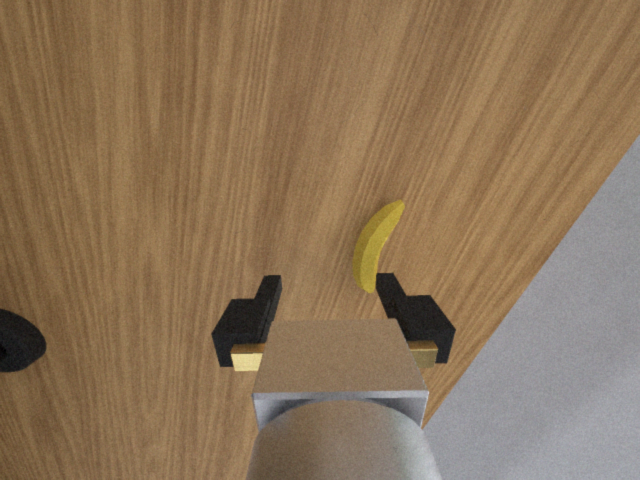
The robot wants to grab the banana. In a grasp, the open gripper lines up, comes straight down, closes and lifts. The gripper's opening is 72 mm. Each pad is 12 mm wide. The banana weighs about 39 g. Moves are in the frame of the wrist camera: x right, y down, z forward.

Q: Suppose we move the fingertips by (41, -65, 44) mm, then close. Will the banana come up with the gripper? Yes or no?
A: No

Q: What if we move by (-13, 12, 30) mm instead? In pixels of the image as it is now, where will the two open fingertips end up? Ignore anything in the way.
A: (273, 289) and (353, 287)

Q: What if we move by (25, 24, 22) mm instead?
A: (315, 305) and (398, 303)

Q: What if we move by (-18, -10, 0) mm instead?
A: (258, 268) and (352, 266)

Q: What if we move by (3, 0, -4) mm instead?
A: (284, 282) and (380, 280)

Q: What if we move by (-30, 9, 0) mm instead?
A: (243, 293) and (336, 291)

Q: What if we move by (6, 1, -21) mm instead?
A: (285, 289) and (392, 287)
